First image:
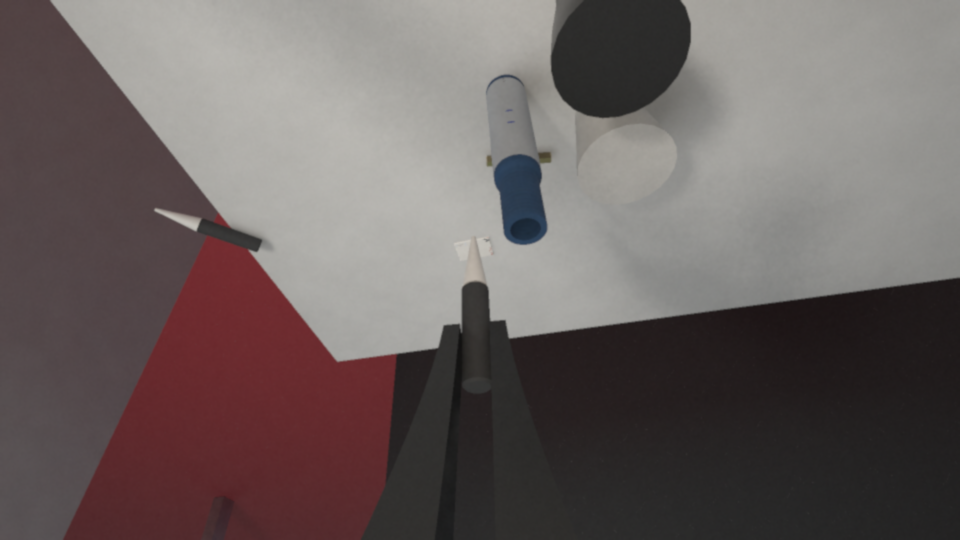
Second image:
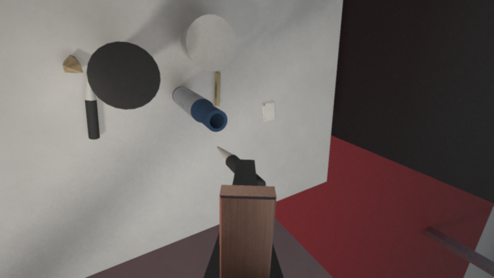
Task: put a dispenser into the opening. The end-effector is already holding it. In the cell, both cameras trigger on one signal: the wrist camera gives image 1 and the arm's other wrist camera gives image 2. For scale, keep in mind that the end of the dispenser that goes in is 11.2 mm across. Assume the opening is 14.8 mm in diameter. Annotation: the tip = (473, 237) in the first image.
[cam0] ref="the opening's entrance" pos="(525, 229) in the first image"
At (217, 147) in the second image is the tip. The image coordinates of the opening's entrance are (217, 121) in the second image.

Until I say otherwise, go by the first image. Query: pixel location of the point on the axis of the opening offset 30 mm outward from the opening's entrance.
(532, 277)
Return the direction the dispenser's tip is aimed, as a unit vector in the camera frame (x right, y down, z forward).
[-0.03, -0.75, 0.66]
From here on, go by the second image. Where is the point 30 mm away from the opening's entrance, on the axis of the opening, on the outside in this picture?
(230, 130)
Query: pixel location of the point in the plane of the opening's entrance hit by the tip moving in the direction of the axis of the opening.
(216, 146)
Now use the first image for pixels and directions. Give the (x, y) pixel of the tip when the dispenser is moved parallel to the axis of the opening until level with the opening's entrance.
(473, 232)
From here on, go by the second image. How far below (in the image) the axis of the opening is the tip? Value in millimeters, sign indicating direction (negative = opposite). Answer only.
25.0
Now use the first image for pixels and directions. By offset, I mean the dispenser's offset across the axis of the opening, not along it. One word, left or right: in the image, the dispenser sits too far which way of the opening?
left
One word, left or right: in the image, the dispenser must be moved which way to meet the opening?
right
